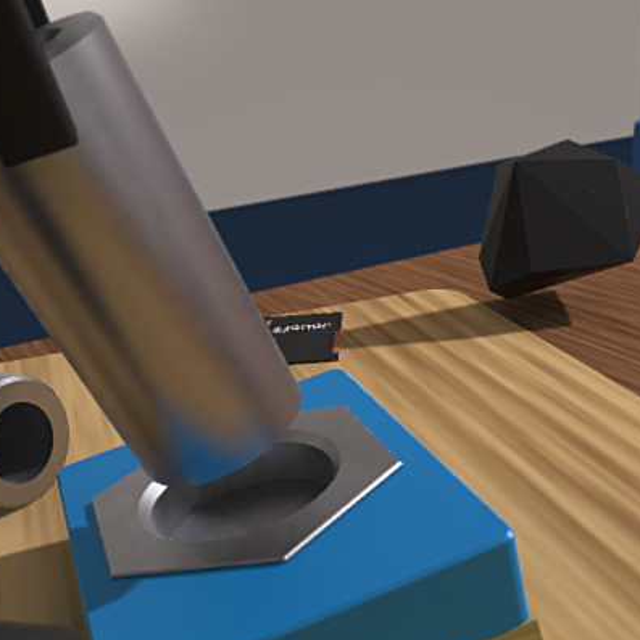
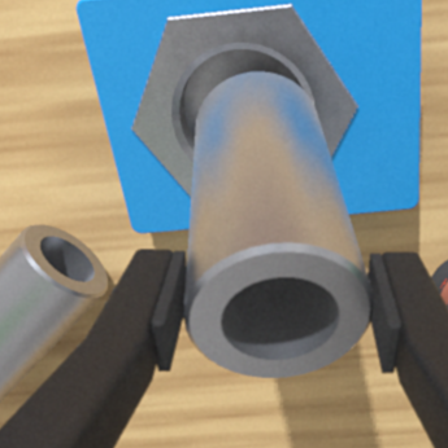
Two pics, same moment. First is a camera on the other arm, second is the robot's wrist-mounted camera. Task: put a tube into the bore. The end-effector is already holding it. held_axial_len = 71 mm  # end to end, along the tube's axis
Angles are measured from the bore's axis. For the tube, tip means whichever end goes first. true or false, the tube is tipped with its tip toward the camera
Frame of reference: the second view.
true

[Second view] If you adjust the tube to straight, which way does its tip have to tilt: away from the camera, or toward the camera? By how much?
Away from the camera, 9.7 degrees

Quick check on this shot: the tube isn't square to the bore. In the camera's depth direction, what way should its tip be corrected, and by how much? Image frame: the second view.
Away from the camera, 9.7°

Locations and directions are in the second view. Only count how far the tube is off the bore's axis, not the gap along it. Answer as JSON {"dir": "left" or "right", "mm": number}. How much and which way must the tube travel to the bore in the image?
{"dir": "left", "mm": 4.6}

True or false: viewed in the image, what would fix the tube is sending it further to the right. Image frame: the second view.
False

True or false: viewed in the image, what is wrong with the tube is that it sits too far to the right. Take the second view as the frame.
True

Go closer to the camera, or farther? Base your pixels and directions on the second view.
Farther.

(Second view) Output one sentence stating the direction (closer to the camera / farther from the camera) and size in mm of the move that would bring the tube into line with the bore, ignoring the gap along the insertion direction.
Move it 1.2 mm farther from the camera.

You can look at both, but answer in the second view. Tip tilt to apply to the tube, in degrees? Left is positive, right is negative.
-7.1°
